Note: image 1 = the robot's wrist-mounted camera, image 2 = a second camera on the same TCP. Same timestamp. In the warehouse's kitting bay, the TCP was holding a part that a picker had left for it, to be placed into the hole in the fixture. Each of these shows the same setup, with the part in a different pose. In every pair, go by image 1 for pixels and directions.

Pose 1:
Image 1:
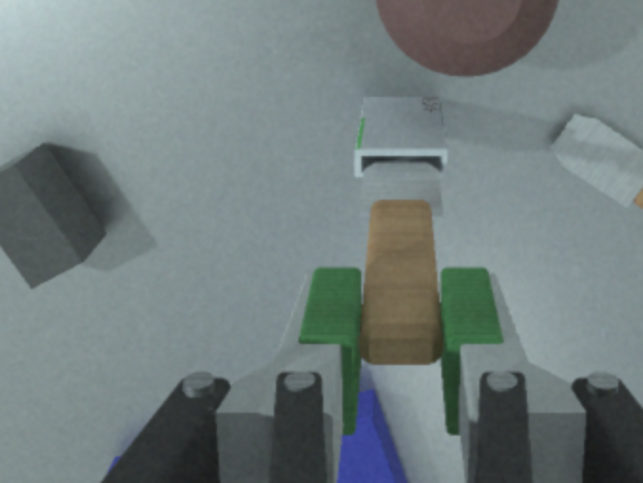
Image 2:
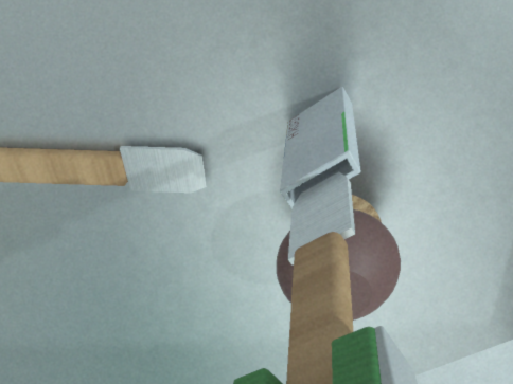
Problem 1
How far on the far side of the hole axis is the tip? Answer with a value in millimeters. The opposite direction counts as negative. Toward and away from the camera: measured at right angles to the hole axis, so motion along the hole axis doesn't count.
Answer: -0.3

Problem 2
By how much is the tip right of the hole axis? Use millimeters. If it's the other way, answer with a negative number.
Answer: -0.2

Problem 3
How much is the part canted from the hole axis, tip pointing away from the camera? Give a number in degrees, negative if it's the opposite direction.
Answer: 0.2

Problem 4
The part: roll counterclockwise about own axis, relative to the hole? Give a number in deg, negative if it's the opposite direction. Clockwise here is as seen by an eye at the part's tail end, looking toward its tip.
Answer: 0.0

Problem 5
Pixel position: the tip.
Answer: (401, 164)

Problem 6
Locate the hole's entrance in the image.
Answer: (401, 164)

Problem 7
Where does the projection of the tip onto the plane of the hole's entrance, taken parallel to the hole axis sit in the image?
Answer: (401, 163)

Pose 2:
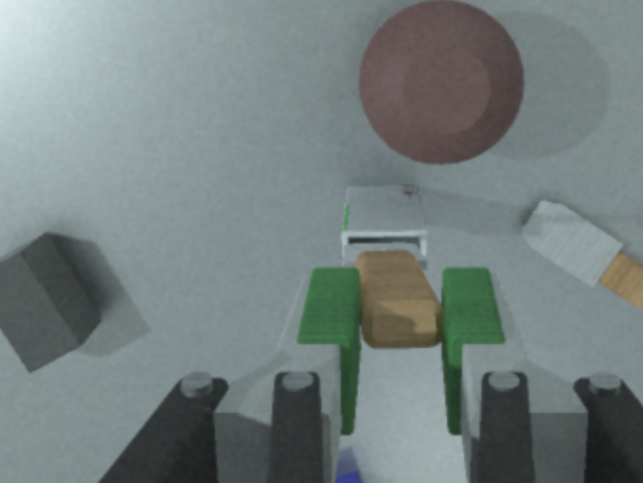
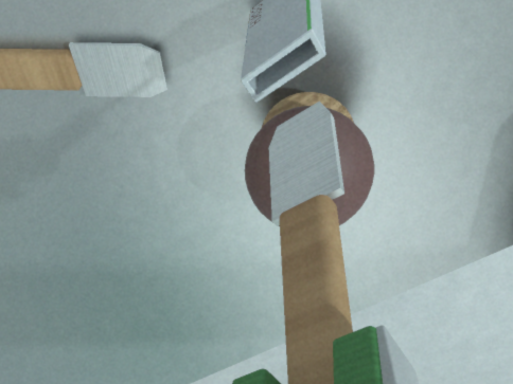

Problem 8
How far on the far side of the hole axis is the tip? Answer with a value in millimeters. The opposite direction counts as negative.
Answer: -6.8

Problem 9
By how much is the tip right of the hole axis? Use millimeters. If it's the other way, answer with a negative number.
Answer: -1.9

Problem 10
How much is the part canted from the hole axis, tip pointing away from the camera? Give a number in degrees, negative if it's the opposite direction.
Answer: 9.4

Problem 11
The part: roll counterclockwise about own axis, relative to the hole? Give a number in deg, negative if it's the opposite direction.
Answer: 0.0

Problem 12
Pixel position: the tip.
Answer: (378, 245)

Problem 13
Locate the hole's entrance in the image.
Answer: (384, 244)

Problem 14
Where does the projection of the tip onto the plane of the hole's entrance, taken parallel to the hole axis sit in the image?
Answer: (378, 224)
